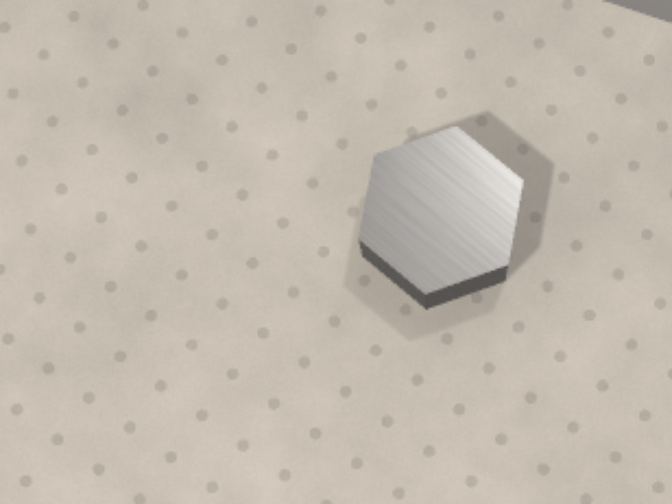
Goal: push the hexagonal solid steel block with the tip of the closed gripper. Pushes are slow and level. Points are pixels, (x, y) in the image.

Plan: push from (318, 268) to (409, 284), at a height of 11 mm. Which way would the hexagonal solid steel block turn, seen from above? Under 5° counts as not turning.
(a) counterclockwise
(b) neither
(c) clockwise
a
